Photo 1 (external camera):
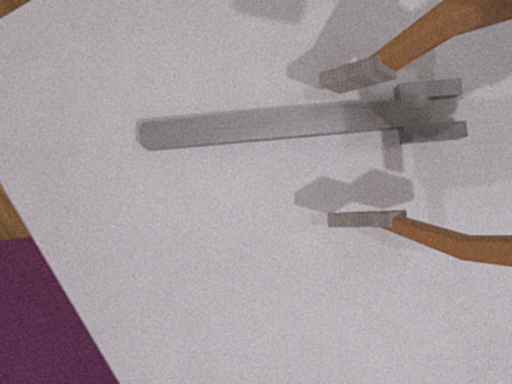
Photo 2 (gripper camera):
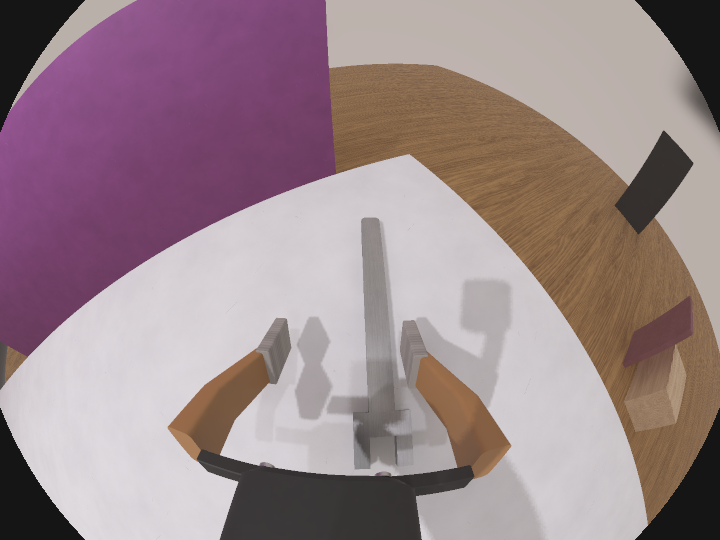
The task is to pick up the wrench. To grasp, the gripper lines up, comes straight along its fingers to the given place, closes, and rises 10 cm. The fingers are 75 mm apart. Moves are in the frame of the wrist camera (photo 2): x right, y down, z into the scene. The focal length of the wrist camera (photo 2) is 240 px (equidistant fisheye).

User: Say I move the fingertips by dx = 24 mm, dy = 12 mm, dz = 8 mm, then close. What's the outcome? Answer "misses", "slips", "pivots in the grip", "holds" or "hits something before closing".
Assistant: holds

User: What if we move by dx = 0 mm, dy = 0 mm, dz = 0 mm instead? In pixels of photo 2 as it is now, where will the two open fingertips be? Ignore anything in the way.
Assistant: (289, 333) and (401, 336)

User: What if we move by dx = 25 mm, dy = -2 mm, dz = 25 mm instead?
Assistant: (330, 323) and (427, 323)

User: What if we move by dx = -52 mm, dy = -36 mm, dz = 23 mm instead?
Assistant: (237, 278) and (327, 280)

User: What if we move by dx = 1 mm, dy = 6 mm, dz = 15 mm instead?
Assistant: (297, 337) and (399, 339)
